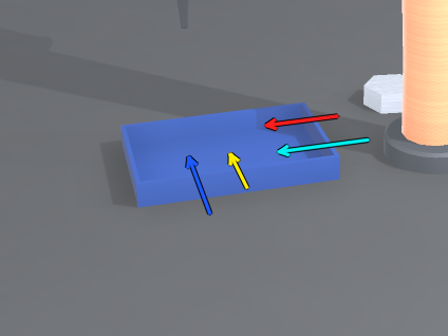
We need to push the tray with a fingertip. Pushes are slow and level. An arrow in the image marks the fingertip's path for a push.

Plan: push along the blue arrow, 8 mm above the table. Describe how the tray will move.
It slides, and turns clockwise by about 30° (seen from above).
